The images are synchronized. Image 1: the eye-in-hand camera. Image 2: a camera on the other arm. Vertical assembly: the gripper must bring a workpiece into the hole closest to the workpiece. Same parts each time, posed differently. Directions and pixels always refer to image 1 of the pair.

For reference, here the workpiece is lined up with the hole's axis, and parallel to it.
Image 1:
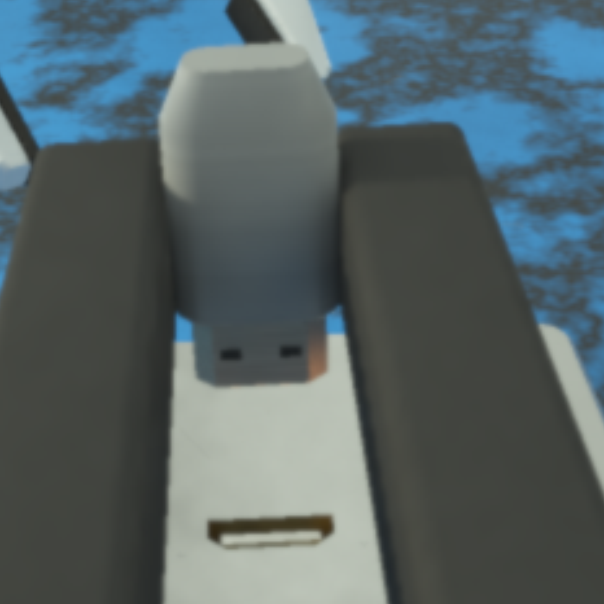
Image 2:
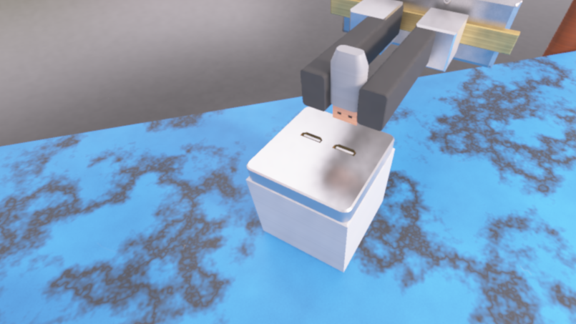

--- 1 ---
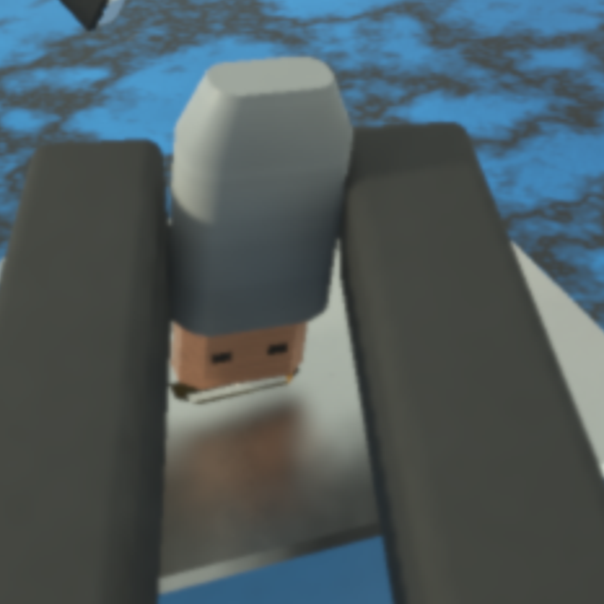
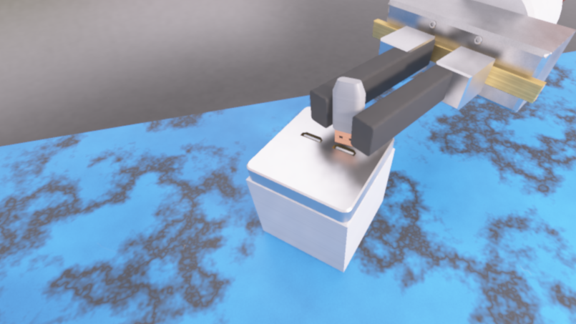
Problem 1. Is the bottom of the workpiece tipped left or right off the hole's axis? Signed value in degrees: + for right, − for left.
-7
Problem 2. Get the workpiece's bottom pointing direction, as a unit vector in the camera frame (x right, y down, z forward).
[-0.07, 0.86, 0.51]

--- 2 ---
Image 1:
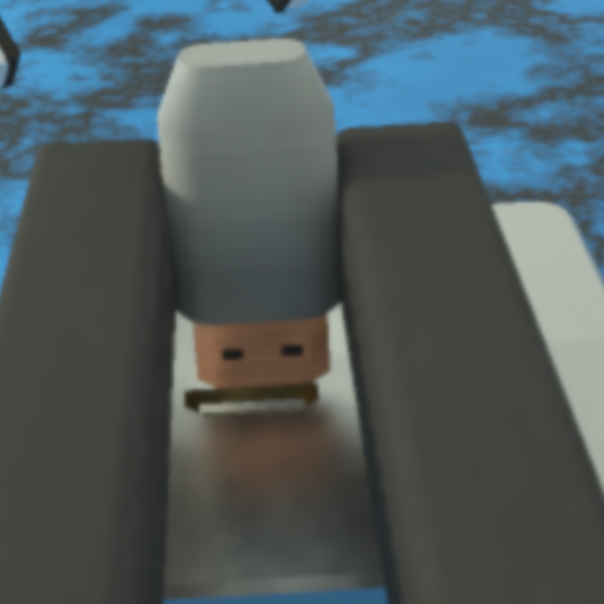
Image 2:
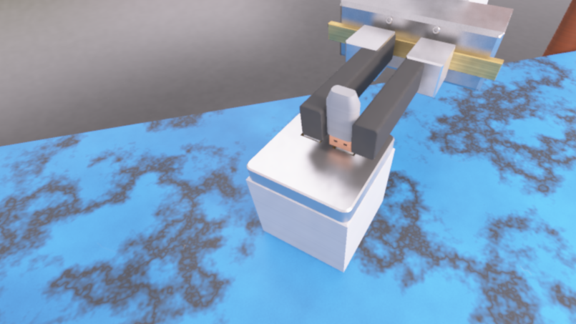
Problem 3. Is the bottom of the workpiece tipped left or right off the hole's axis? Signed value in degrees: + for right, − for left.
0
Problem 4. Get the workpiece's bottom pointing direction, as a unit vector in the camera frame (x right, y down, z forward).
[0.07, 0.92, 0.39]
